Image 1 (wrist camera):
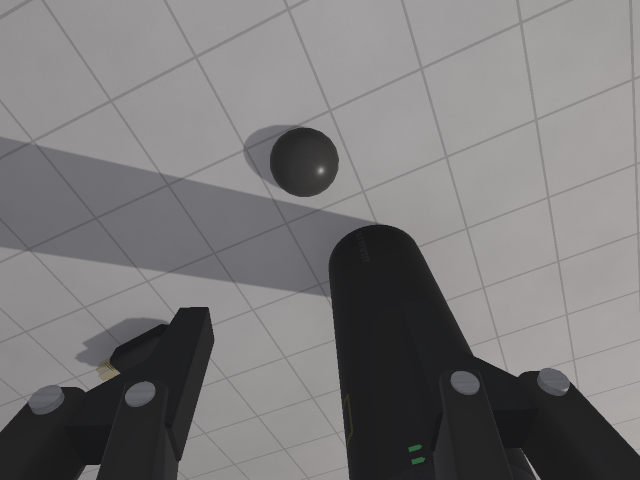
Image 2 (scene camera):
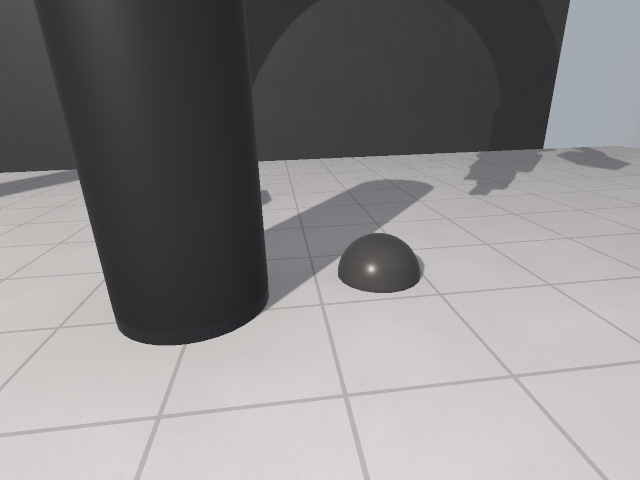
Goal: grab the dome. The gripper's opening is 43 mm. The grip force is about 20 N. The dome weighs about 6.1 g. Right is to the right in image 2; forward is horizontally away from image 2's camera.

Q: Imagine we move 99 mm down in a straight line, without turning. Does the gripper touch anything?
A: No
